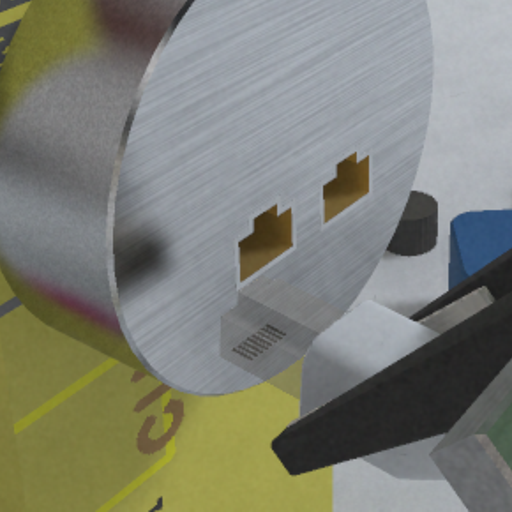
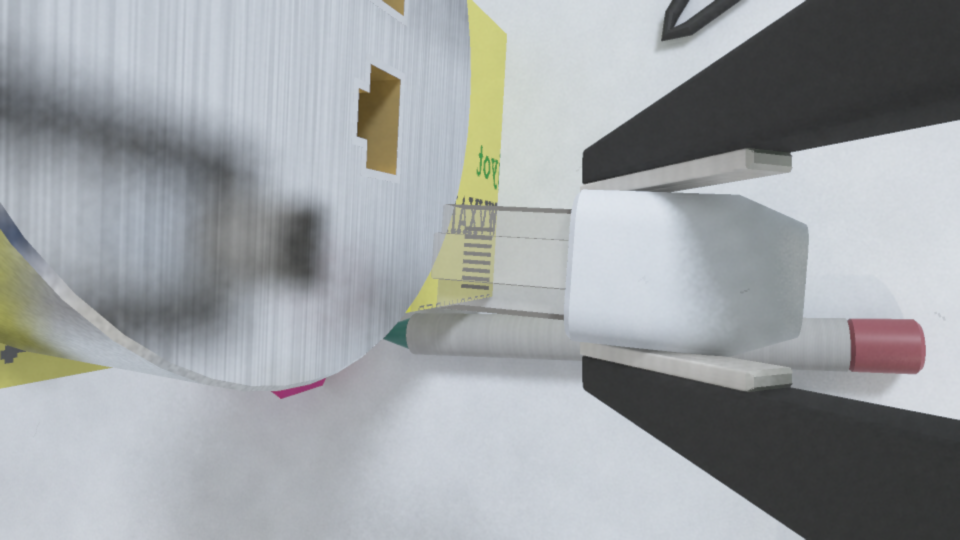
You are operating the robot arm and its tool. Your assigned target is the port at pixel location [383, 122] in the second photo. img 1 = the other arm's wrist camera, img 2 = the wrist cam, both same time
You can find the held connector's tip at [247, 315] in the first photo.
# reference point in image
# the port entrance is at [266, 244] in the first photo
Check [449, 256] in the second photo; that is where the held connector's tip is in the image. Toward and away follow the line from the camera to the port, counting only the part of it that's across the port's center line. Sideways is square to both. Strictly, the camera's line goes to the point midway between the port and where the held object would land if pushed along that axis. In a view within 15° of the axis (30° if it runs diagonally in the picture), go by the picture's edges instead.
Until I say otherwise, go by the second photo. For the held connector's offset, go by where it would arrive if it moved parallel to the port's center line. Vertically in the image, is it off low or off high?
Low
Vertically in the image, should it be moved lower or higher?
Higher
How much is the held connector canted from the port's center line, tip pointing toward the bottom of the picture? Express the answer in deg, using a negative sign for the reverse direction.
-1
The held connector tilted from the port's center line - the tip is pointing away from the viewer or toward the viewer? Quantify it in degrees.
4° toward
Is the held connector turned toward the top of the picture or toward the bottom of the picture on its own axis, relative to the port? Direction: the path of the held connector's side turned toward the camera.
up
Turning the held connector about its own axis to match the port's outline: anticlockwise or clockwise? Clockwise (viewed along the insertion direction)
anticlockwise
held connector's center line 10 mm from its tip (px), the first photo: [305, 345]
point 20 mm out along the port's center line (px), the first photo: [375, 288]
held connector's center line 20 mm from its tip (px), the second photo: [625, 268]
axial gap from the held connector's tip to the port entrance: 10.0 mm
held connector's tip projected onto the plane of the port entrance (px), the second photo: [375, 251]
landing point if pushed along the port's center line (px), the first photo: [193, 291]
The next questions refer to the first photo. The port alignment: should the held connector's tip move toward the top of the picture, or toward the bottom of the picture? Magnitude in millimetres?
10.3 mm up
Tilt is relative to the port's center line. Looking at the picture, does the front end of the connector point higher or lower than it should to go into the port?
higher
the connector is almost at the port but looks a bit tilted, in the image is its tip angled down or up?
its tip is angled up.
